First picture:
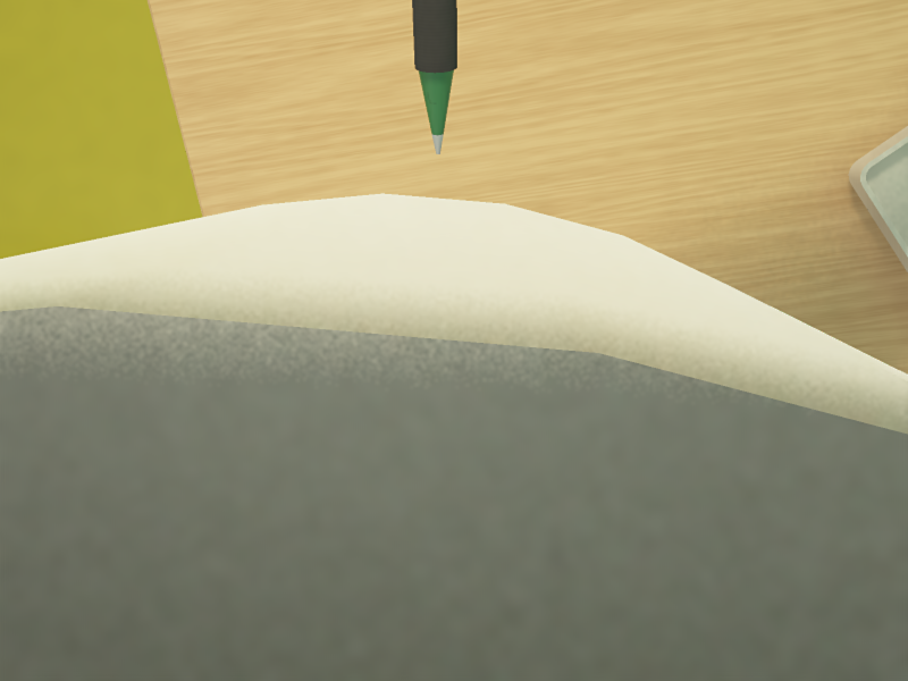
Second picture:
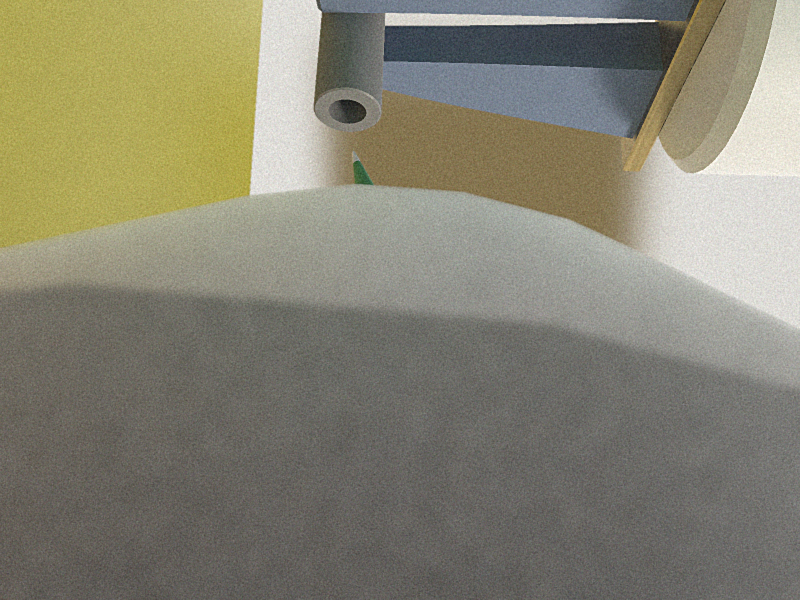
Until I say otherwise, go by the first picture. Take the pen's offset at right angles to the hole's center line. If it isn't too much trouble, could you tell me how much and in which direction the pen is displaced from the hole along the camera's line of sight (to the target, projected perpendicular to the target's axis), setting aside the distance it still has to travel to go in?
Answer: 1.7 mm toward the camera
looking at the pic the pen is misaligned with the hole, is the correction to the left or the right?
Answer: to the right
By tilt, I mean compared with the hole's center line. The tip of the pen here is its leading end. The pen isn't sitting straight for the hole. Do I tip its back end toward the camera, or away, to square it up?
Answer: Away
